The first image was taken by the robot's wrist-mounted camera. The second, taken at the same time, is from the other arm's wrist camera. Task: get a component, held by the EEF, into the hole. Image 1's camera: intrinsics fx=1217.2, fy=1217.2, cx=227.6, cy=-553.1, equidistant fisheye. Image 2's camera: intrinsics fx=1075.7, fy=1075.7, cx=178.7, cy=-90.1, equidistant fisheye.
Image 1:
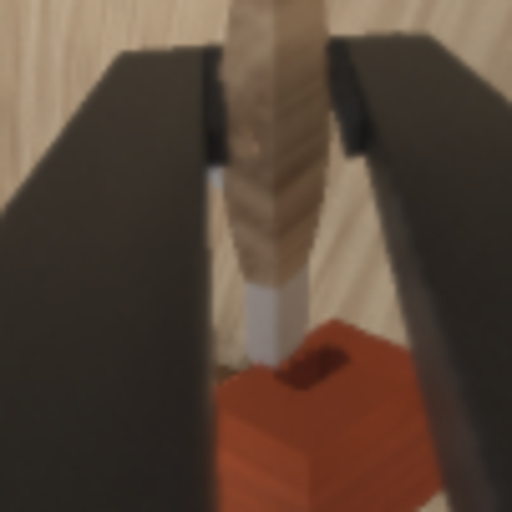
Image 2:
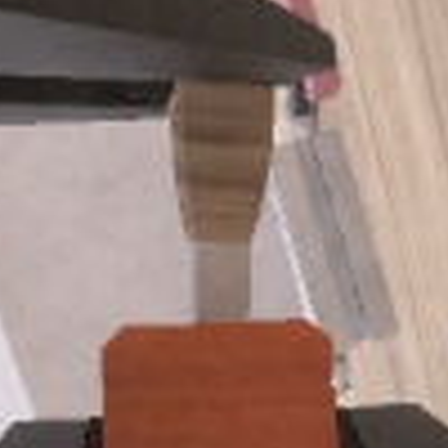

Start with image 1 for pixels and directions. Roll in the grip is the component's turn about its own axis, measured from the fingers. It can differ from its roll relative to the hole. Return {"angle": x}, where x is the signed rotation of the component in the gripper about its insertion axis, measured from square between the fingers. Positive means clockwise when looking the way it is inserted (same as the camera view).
{"angle": 31}
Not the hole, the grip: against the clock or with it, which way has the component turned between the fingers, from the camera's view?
with
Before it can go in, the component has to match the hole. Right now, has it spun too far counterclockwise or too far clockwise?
counterclockwise
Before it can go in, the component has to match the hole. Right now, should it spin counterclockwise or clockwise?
clockwise
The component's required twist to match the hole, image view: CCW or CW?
CW
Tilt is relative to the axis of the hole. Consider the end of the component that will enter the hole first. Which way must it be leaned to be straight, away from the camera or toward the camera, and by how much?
Away from the camera, 4°
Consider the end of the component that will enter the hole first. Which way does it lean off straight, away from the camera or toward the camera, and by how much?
Toward the camera, 4°
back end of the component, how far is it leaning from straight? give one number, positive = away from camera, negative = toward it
+4°
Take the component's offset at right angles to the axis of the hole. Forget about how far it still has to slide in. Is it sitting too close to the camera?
No
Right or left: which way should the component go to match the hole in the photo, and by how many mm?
Right, 3.5 mm
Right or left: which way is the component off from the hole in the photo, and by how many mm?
Left, 3.5 mm
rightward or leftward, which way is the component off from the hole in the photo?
leftward
